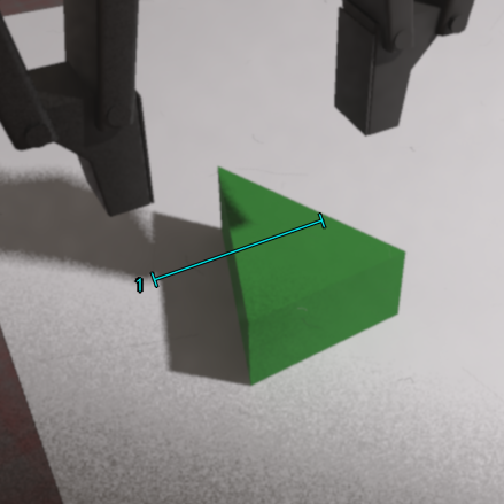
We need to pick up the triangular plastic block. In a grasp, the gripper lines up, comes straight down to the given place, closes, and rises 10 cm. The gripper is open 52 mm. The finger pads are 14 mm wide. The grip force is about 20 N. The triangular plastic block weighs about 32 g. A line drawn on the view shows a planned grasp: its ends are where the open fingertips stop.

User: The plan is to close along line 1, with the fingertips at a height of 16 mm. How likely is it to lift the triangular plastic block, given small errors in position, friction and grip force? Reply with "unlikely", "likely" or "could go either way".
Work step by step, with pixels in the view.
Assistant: Open fingertips: (154, 279) and (322, 220)
Way in: clear.
The fingers overlap it by 9 mm from their tips.
Width at the pads: 26 mm
Once gripped, the pads press on it about 20° from head-on.
Weight: about 32 g
Center of mass: (289, 274), 12 mm horizontally from the middle of where it's gripped
The pads can hold that.
Answer: likely
